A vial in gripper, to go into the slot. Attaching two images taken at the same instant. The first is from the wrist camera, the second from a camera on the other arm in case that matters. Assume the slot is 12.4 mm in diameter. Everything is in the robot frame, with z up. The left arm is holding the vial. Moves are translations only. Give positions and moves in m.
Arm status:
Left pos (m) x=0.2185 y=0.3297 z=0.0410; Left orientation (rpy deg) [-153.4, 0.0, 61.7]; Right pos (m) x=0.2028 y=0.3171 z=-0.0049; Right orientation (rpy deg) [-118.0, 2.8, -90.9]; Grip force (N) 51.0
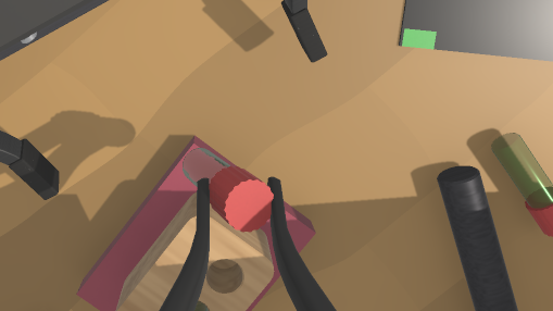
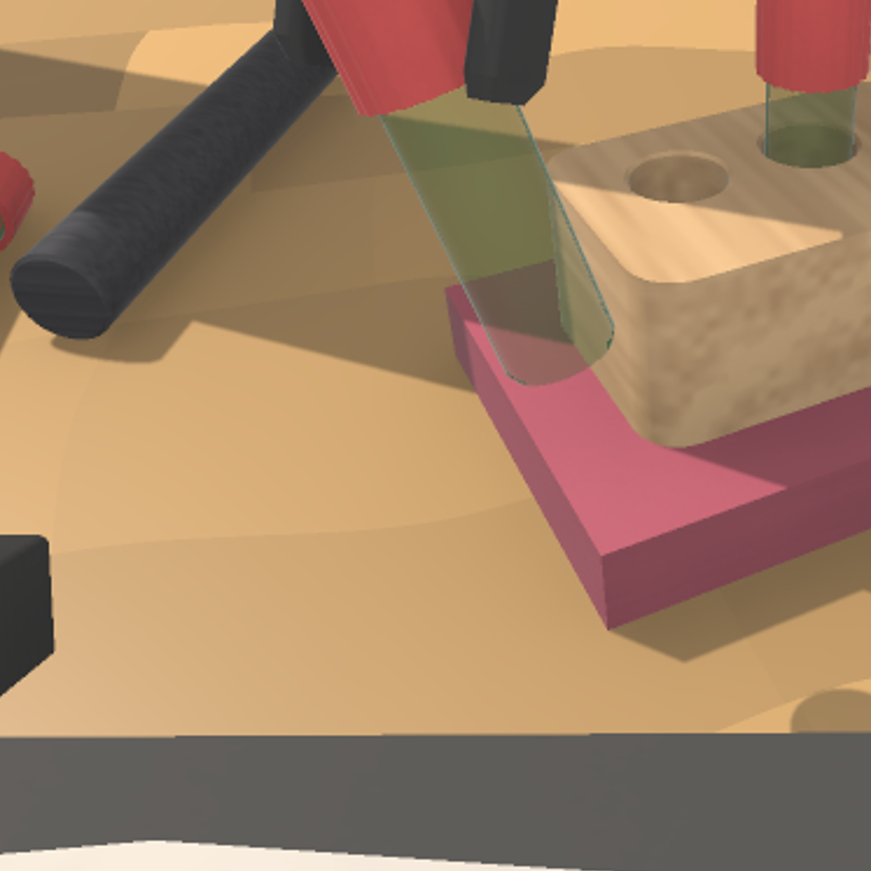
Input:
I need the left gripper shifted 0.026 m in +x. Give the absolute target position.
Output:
x=0.2445 y=0.3297 z=0.0410
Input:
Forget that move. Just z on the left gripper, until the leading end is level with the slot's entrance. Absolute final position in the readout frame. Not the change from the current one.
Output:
x=0.2185 y=0.3297 z=0.0381
